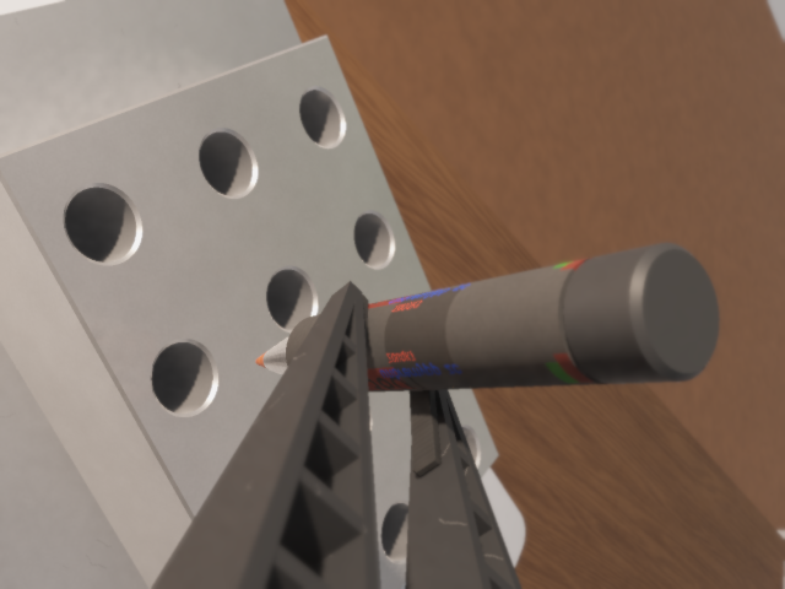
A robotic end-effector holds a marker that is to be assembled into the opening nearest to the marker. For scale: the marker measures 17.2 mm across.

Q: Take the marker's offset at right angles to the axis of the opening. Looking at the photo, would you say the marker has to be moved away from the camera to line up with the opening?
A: No

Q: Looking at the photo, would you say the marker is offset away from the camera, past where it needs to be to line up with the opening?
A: Yes

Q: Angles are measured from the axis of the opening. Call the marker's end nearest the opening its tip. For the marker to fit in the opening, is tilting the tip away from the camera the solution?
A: No

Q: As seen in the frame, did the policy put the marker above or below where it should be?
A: Above
